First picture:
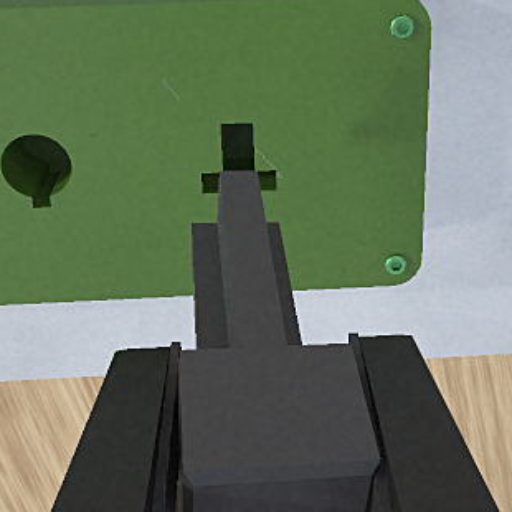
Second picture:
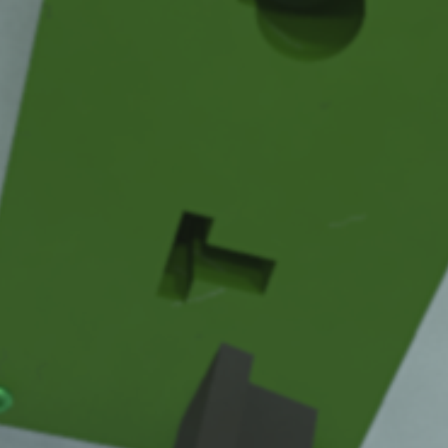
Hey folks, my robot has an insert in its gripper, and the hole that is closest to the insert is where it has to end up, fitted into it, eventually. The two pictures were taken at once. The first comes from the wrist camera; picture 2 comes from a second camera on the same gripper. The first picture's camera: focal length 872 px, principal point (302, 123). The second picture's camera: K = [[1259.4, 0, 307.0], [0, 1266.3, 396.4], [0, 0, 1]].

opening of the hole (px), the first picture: (238, 158)
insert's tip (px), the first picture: (236, 204)
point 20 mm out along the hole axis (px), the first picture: (237, 207)
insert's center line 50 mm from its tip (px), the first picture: (269, 468)
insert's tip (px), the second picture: (255, 399)
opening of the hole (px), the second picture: (220, 266)
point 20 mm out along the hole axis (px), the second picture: (223, 358)
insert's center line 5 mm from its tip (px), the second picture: (250, 427)
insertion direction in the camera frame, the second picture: [-0.07, -0.65, 0.76]
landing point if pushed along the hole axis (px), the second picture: (247, 272)
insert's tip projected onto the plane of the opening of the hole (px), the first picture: (236, 139)

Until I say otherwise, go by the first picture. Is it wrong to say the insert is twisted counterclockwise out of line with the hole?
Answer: Yes

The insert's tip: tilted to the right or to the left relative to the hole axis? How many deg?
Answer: left, 5 deg

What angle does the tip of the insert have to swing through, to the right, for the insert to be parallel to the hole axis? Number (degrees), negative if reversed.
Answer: 5

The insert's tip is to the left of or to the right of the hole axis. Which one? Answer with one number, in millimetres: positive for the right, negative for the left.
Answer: 0

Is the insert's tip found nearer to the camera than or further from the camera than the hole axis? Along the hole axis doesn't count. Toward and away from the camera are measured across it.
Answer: nearer

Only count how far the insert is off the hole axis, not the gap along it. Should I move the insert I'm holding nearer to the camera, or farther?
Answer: I should move it farther.

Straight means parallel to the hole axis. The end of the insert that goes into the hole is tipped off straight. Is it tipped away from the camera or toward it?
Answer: toward

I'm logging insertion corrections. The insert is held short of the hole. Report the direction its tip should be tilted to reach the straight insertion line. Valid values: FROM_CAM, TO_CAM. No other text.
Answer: FROM_CAM

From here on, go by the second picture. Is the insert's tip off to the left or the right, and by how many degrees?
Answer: The right, 10°
